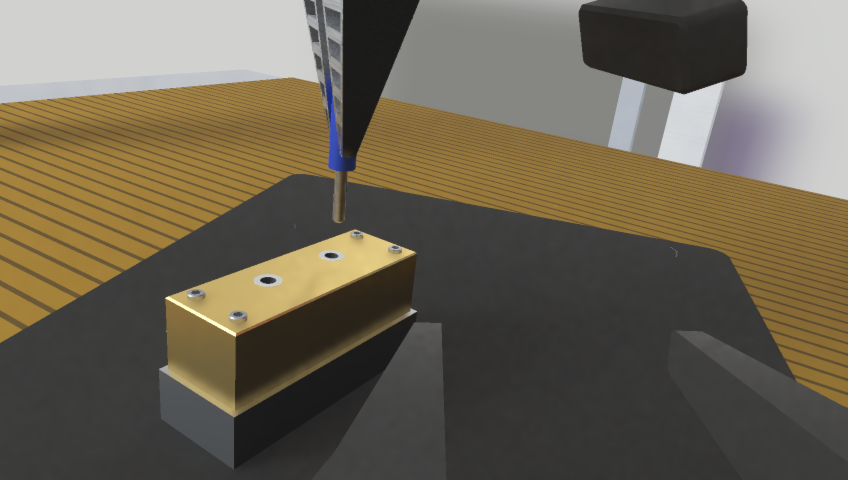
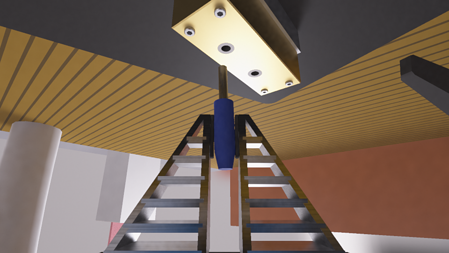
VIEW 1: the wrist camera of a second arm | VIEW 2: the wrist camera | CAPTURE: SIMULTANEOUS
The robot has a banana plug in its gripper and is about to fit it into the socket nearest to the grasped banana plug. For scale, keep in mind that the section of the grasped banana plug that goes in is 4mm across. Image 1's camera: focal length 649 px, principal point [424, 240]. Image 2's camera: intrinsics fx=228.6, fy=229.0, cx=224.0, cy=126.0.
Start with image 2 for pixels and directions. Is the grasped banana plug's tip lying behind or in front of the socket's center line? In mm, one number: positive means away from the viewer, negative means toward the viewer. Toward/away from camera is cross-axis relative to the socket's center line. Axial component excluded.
-1.8
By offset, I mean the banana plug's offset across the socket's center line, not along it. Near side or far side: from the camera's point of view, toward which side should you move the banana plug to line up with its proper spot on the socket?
Far side
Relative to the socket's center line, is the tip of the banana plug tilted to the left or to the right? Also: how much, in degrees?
left, 1 degree
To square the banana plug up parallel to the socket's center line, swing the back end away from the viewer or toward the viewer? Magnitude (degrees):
0 degrees
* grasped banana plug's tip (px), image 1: [338, 221]
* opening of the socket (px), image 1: [331, 255]
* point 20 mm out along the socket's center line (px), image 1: [335, 197]
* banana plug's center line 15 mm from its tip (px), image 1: [341, 176]
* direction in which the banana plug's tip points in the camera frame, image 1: [-0.11, 0.91, 0.39]
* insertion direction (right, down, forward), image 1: [-0.11, 0.92, 0.37]
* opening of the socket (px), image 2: [226, 48]
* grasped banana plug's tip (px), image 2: [222, 66]
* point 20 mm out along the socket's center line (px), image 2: [226, 85]
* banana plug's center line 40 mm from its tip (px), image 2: [225, 153]
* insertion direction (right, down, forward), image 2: [0.00, -0.94, 0.34]
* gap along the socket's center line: 11.4 mm
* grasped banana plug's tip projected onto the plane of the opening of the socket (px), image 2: [222, 45]
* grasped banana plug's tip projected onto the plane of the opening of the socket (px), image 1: [336, 253]
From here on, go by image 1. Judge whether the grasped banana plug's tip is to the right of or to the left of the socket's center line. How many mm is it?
right, 1.4 mm
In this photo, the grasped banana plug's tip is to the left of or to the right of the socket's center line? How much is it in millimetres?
right, 1.4 mm
